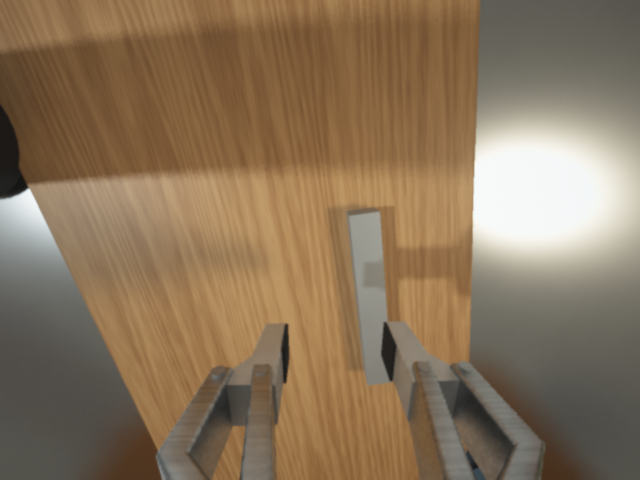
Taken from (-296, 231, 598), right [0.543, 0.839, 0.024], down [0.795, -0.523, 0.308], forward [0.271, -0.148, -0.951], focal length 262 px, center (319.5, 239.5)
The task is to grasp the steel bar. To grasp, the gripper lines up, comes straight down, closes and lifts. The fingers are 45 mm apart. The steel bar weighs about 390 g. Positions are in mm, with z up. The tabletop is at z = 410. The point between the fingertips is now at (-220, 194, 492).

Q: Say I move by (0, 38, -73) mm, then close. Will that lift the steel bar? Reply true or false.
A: true

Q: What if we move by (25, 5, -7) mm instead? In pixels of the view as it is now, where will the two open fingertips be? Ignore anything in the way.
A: (324, 360) and (409, 358)

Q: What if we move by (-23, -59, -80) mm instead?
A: (219, 286) and (276, 286)

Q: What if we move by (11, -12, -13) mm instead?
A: (285, 348) and (367, 347)

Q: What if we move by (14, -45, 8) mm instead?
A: (228, 412) and (319, 410)

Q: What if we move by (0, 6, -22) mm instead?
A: (302, 308) and (382, 307)

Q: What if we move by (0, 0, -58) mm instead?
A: (296, 284) and (361, 283)

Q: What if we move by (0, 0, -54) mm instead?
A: (296, 286) and (362, 285)

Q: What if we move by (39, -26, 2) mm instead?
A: (290, 415) and (374, 413)
